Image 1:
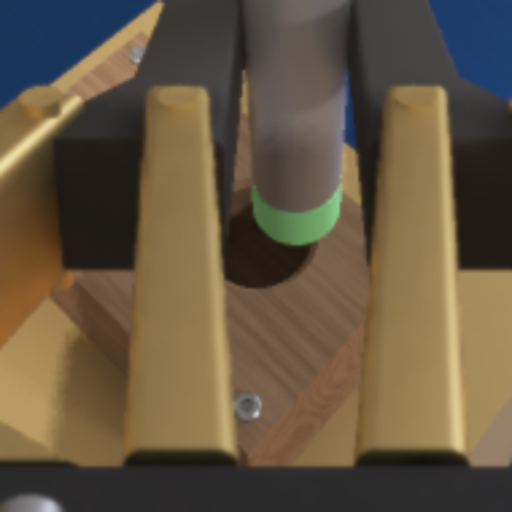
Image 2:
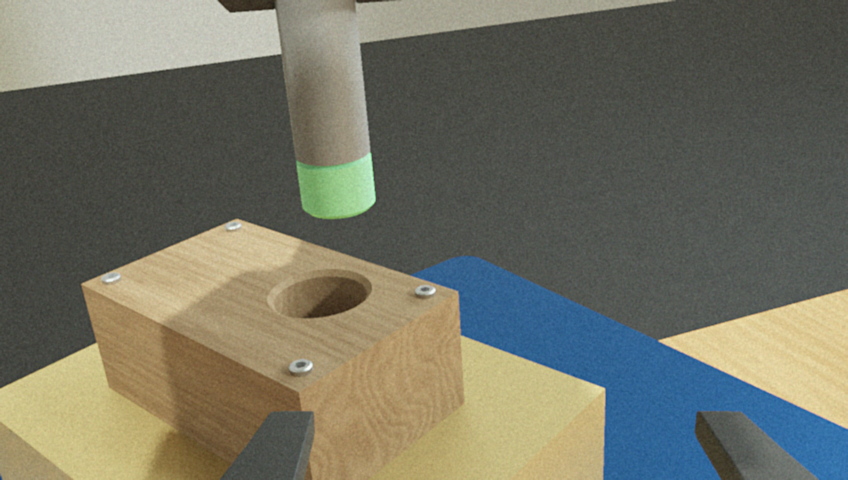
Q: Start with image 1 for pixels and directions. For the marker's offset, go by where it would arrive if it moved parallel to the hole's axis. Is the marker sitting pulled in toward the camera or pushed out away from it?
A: Pulled in toward the camera, 8.5 mm.
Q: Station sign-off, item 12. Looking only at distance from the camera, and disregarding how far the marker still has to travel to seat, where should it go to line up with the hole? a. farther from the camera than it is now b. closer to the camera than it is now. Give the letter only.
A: a
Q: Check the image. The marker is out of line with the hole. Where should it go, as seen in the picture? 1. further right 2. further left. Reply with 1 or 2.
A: 2
